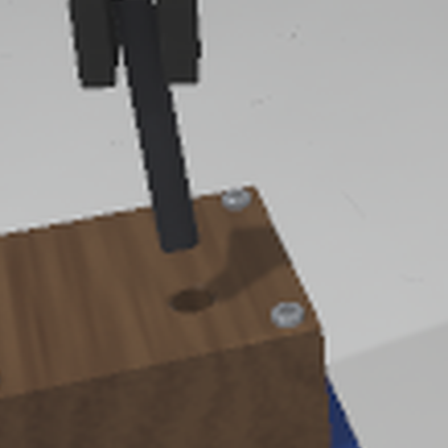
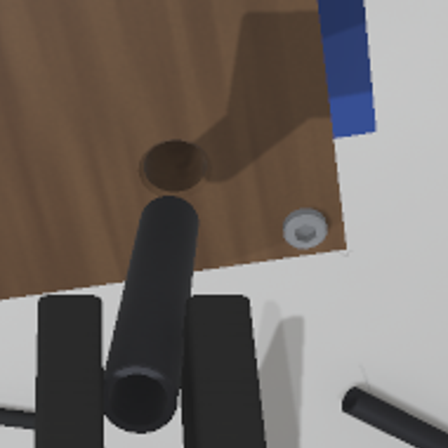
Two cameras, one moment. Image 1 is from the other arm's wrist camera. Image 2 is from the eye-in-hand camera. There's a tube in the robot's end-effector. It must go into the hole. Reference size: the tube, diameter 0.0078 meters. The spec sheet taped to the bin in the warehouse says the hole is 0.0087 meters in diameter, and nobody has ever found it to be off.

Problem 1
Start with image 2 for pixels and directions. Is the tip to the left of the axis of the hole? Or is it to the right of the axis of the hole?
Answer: left

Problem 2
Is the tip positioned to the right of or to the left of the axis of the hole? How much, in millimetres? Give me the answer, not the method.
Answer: left, 1 mm

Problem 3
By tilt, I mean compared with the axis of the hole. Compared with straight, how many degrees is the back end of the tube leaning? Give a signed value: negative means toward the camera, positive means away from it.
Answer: -16.8°

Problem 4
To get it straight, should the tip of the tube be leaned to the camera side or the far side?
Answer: Lean it 16.8° to the camera side.

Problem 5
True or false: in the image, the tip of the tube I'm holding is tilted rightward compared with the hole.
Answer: True

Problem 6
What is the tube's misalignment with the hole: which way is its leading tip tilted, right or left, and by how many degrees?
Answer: Right, 3.9 degrees

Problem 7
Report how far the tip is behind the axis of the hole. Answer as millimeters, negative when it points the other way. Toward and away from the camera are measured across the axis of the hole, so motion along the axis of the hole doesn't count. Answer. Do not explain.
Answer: 0
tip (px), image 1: (180, 245)
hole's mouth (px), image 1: (192, 298)
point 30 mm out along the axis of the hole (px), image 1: (174, 166)
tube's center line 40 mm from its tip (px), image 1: (140, 40)
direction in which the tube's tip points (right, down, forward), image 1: [0.16, 0.95, 0.27]
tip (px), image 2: (169, 223)
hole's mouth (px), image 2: (175, 169)
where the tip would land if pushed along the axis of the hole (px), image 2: (168, 168)
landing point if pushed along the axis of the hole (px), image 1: (187, 298)
